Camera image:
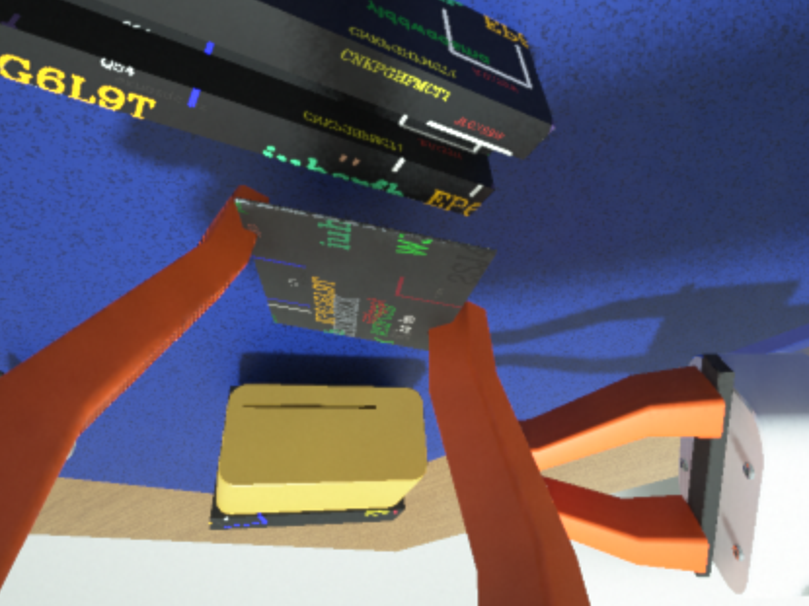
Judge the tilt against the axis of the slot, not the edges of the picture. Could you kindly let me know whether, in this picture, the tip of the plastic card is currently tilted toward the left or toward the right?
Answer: The tip is tilted toward the right.
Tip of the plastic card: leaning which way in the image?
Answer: Right
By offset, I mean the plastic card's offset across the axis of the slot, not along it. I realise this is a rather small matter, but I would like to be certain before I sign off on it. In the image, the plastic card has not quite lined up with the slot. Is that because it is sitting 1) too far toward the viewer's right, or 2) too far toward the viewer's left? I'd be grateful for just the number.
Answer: 1
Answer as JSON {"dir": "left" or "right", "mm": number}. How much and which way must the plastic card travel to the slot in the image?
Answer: {"dir": "left", "mm": 5.5}
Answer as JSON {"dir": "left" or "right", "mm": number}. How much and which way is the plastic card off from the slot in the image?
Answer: {"dir": "right", "mm": 5.5}
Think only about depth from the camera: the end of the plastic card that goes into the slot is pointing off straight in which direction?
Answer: Away from the camera
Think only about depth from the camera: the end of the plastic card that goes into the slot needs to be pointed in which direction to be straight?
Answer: Toward the camera
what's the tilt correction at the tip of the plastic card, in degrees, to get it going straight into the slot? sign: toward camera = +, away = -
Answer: +14°
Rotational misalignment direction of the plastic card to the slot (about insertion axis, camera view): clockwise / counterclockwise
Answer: clockwise
